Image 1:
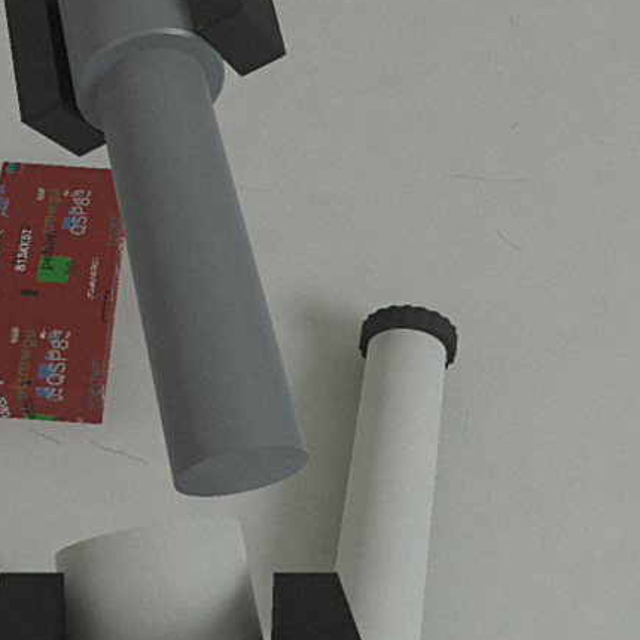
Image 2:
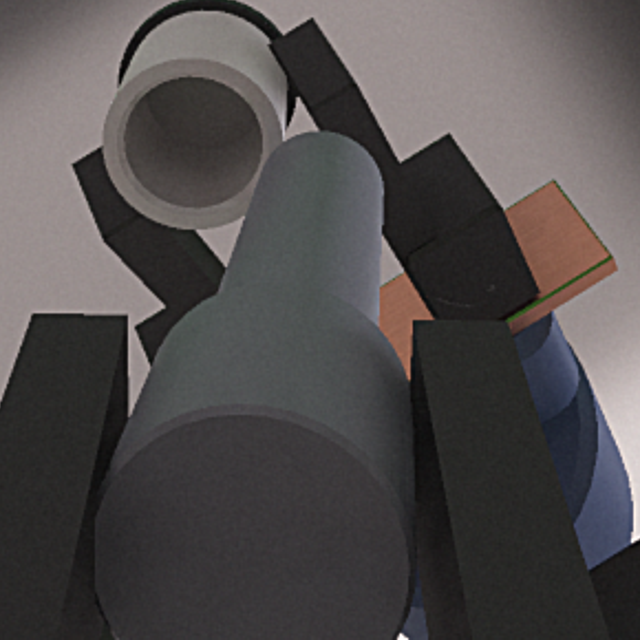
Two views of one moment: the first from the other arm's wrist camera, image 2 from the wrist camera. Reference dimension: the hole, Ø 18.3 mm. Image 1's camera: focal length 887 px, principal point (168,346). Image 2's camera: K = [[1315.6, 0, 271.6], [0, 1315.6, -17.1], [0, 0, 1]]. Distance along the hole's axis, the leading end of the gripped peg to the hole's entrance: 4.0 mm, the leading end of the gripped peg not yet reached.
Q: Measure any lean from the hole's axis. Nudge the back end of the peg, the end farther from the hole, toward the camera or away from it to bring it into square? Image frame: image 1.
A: Toward the camera

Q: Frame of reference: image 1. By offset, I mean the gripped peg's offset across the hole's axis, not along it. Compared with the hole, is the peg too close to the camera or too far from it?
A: Too close

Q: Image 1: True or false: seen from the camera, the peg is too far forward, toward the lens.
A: True

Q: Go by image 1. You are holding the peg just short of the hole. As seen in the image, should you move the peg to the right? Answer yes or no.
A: No

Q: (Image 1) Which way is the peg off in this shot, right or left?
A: It's off to the right.

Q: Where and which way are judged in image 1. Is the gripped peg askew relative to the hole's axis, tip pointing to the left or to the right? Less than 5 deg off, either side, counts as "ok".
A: ok

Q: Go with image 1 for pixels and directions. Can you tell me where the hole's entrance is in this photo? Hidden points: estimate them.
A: (147,540)

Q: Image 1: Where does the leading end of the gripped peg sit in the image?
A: (241,472)

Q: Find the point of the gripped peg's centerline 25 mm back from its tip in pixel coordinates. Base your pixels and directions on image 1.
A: (198,290)

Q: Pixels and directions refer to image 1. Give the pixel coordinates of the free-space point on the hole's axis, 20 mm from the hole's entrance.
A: (122,393)

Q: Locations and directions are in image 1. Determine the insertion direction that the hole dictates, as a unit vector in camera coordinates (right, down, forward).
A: [0.18, 0.92, -0.35]

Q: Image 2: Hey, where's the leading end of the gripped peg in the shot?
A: (320,191)

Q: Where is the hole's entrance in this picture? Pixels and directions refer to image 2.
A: (192,145)

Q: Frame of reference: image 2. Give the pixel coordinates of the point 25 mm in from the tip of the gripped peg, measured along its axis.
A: (307,260)

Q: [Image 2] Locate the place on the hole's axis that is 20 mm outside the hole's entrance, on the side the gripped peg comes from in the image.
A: (177,206)

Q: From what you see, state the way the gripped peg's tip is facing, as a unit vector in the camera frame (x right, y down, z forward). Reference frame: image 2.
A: [0.09, -0.14, 0.98]

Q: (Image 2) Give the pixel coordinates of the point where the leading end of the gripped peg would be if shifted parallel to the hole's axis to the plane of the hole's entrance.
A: (320,180)

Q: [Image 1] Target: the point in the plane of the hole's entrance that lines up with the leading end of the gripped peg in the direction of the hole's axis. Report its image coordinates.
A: (248,506)
